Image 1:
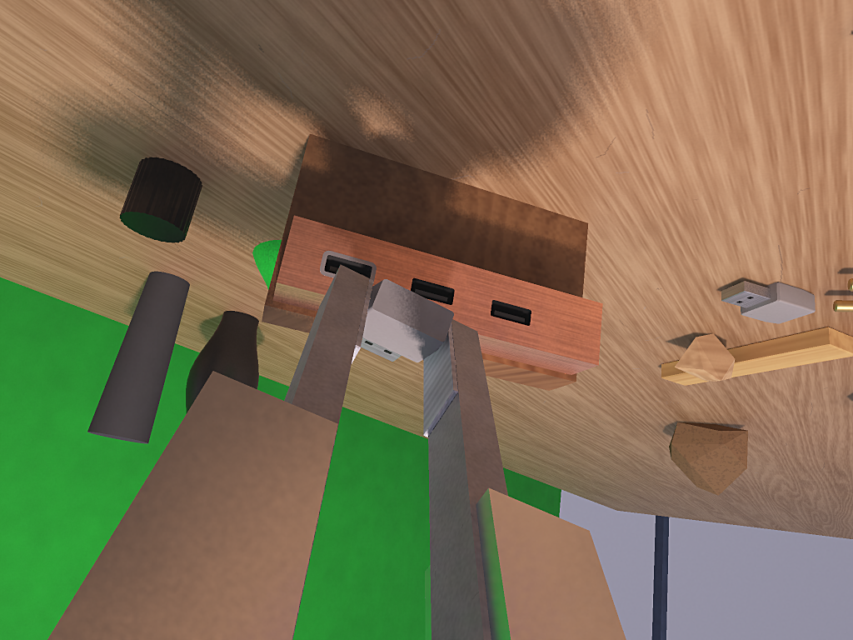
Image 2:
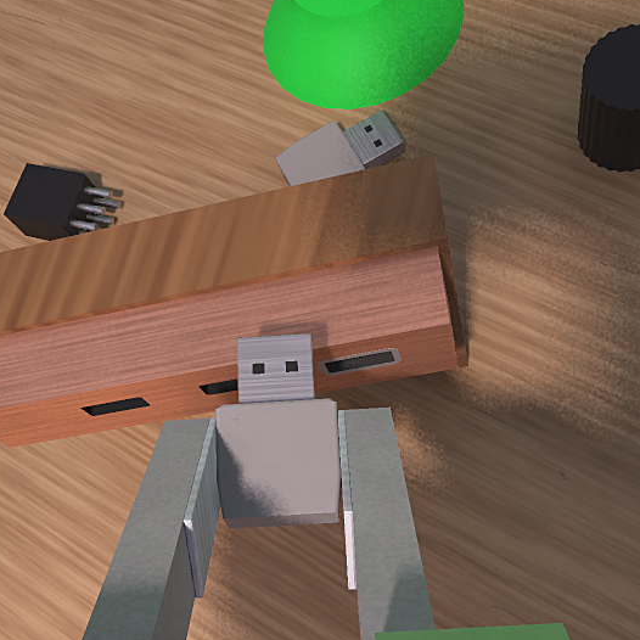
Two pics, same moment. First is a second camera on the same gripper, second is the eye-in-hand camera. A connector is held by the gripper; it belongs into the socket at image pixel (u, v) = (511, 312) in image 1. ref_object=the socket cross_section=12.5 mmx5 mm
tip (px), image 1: [375, 345]
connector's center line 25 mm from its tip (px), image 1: [406, 317]
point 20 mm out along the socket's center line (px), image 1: [545, 290]
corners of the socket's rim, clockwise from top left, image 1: [492, 299], [531, 310], [529, 326], [490, 315]
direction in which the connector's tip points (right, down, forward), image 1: [-0.35, 0.28, 0.90]
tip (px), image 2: [275, 340]
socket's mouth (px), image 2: [115, 406]
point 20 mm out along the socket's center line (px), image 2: [117, 506]
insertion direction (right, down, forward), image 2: [-0.09, -0.95, 0.31]
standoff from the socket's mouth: 2 mm
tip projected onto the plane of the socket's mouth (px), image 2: [274, 327]
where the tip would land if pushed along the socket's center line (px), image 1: [373, 347]

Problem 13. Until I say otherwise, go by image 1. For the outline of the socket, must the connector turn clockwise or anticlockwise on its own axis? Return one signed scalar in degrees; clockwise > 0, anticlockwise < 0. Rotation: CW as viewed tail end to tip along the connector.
-11

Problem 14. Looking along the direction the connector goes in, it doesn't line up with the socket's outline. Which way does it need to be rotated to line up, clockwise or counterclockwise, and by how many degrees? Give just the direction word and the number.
counterclockwise 11

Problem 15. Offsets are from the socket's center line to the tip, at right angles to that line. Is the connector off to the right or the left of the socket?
It's off to the left.

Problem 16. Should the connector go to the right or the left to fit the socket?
It should go to the right.

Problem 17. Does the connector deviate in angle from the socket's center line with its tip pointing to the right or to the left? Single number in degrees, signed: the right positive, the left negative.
-3

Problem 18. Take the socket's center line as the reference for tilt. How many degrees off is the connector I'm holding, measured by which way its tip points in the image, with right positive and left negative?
-3°

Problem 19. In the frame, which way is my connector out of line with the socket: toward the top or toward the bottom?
bottom

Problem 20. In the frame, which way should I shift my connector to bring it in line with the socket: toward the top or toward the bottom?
top
